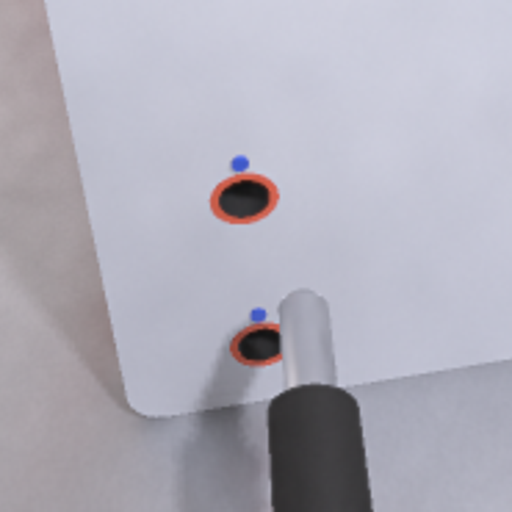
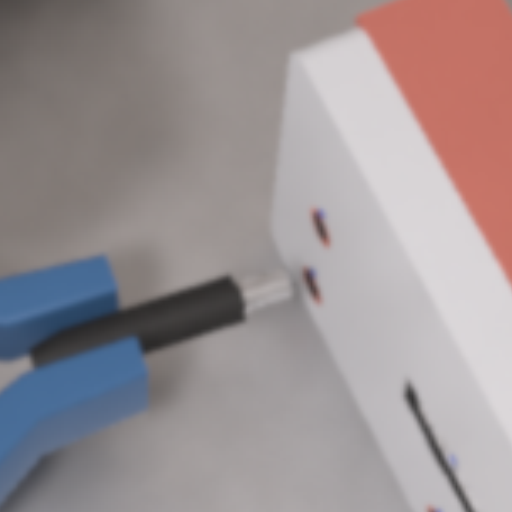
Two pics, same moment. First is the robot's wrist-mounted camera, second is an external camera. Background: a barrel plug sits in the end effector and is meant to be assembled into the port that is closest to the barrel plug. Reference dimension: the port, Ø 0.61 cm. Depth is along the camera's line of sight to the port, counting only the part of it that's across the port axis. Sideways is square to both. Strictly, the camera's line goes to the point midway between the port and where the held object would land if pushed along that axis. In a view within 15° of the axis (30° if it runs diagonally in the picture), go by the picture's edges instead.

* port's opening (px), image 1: [244, 199]
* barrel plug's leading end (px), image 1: [302, 300]
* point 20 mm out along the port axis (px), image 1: [270, 382]
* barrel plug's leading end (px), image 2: [290, 280]
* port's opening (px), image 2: [320, 227]
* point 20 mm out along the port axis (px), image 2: [226, 266]
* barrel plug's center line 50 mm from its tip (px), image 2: [43, 361]
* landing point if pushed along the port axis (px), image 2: [330, 263]
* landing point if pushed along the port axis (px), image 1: [289, 230]
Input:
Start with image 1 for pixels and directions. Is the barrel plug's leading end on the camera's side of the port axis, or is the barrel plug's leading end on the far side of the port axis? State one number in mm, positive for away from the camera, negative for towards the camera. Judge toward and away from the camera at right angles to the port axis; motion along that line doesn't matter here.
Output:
6.4
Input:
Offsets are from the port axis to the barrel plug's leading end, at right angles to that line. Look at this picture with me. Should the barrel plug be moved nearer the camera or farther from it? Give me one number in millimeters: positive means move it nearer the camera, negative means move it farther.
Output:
+6.4 mm
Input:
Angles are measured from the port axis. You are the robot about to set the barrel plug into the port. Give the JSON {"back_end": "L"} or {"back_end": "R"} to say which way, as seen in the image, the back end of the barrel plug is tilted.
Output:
{"back_end": "L"}
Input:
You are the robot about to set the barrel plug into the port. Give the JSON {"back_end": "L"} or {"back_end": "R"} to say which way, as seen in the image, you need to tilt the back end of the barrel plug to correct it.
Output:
{"back_end": "R"}
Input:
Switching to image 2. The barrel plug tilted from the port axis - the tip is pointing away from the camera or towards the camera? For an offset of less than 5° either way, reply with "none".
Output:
none
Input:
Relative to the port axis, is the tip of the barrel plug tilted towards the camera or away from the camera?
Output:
towards
